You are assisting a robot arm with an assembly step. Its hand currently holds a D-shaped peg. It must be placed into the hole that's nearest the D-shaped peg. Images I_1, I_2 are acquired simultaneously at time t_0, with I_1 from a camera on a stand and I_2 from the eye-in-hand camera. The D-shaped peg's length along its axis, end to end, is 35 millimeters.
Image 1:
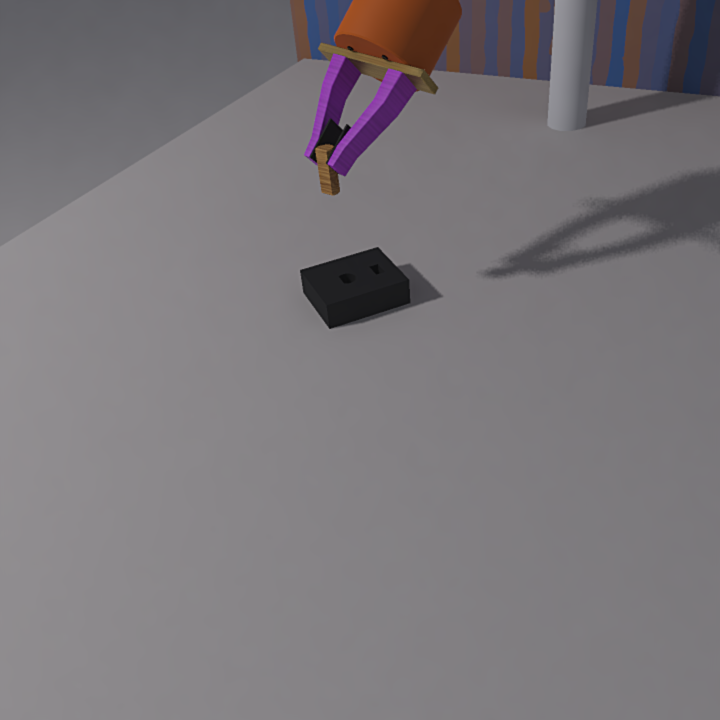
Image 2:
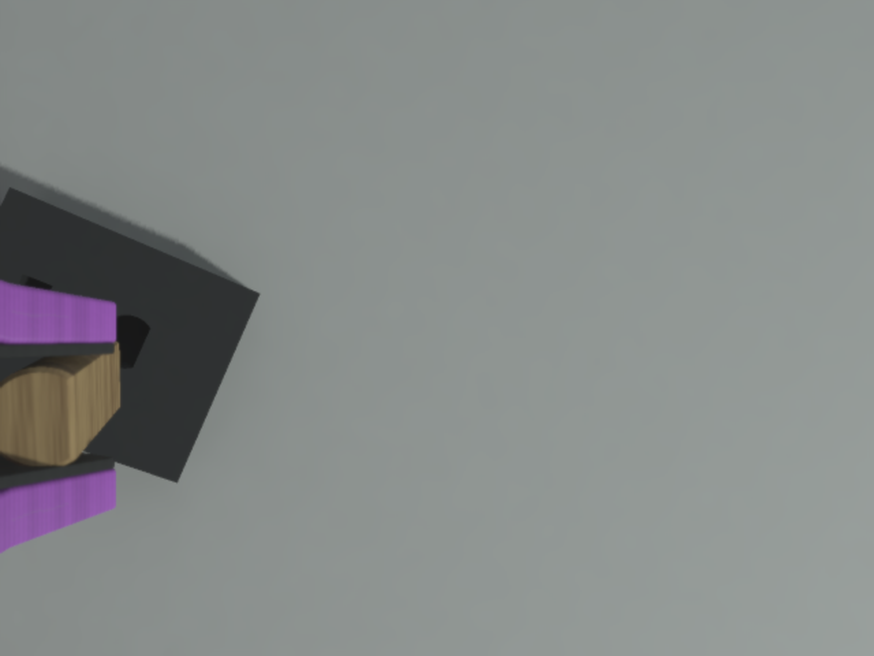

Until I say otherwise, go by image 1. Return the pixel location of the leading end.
(330, 192)

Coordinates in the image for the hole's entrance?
(346, 278)

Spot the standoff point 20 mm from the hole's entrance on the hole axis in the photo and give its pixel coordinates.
(344, 257)

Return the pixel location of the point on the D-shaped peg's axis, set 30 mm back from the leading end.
(325, 154)

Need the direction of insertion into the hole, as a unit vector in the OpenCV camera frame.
[0.08, 0.78, 0.62]

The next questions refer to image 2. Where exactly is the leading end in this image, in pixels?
(96, 374)

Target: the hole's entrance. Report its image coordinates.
(125, 341)

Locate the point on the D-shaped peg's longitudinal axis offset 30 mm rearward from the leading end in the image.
(50, 411)

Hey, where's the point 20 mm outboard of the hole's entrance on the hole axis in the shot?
(115, 346)

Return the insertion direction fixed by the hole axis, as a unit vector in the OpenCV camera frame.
[-0.28, -0.04, 0.96]

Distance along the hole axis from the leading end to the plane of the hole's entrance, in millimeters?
78.4 mm

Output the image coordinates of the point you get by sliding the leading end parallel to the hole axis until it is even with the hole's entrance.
(143, 347)

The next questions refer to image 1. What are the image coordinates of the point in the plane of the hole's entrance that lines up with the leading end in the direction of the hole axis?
(340, 280)

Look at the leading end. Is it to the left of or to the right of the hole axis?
Left

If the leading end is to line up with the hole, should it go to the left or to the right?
Right

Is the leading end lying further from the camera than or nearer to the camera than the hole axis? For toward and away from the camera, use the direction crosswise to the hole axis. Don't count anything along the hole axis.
Nearer

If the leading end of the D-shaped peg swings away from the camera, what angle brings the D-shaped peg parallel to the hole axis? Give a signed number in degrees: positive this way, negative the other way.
5

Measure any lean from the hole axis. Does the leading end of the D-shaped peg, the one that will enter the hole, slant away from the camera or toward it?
toward

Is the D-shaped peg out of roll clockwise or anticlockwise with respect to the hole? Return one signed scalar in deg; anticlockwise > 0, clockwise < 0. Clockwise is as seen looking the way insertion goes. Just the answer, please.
23

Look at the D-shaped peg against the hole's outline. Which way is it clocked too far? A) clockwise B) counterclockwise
B
